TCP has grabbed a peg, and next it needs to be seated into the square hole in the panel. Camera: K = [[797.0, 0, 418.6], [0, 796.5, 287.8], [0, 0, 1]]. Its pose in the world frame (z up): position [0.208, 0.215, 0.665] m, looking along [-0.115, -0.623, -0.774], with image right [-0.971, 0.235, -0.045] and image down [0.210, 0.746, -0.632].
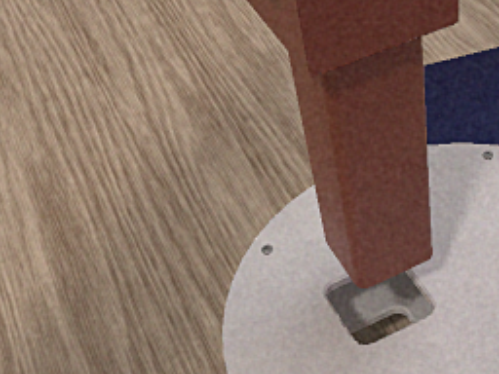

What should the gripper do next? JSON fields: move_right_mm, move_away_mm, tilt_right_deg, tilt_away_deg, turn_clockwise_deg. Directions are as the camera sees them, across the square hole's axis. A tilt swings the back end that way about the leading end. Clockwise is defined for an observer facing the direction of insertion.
{"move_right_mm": -2.2, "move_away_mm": -7.2, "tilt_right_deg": 0, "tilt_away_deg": 0, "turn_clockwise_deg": 0}

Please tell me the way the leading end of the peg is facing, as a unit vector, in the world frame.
[0.00, 0.00, -1.00]

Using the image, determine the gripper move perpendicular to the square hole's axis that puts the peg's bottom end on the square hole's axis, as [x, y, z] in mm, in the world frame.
[2.9, 6.9, 0.0]

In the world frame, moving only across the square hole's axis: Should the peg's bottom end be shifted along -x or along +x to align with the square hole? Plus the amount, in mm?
2.9 mm +x

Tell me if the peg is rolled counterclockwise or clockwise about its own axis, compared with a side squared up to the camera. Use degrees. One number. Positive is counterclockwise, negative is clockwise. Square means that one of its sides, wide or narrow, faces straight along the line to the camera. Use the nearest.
23
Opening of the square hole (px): (378, 298)
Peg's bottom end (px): (378, 246)
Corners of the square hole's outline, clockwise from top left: (321, 287), (396, 253), (438, 309), (359, 347)
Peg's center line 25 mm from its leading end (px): (371, 193)
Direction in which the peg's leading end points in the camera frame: [0.05, 0.63, 0.77]
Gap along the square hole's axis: 18.9 mm
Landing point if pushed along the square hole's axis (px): (383, 281)
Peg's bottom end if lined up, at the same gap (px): (374, 262)
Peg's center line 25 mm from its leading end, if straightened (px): (371, 193)
